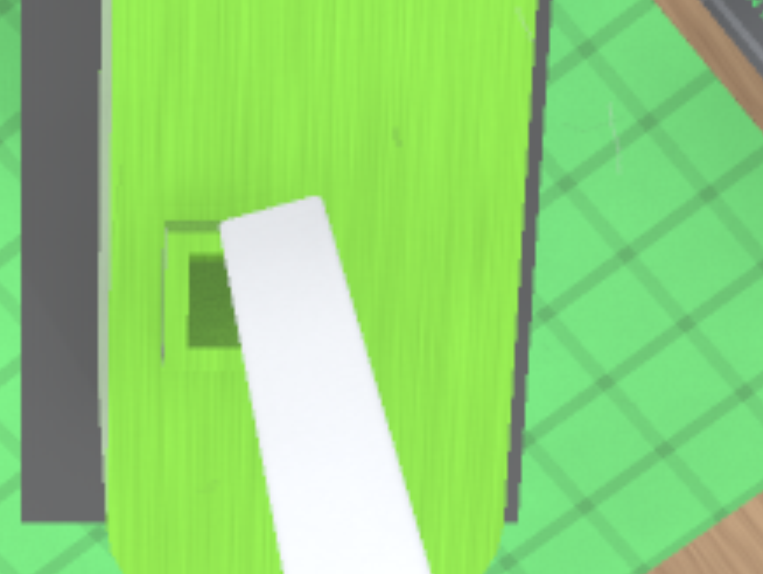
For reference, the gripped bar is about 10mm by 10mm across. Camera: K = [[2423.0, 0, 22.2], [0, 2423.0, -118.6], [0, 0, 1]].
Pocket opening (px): [240, 301]
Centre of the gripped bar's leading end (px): [283, 255]
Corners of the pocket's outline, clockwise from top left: [189, 253], [294, 253], [291, 348], [187, 348]
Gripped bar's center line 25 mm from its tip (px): [313, 383]
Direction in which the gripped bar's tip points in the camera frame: [0.00, -0.28, 0.96]
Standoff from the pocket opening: 9.3 mm
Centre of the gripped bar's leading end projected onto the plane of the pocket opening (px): [273, 214]
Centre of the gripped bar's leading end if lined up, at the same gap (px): [249, 345]

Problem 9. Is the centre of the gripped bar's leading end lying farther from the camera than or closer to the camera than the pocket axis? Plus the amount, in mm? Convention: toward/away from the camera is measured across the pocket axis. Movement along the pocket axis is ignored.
8.5 mm closer

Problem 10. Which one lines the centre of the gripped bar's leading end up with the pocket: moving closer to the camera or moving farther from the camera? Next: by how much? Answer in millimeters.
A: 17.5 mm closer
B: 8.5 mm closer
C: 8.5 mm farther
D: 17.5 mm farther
C

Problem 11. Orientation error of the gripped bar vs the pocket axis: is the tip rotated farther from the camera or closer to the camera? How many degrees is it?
0.0°

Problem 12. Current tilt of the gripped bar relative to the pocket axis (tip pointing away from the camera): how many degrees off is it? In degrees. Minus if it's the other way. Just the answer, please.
0.0

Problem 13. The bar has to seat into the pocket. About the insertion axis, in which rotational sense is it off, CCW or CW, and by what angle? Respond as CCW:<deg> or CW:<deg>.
CCW:16.8

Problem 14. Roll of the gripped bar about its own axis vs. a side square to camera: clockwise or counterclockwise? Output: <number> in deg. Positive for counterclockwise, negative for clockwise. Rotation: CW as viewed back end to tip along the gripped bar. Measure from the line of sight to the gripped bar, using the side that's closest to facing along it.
2.8
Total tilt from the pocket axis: 0.0°
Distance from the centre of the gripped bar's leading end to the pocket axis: 9.8 mm
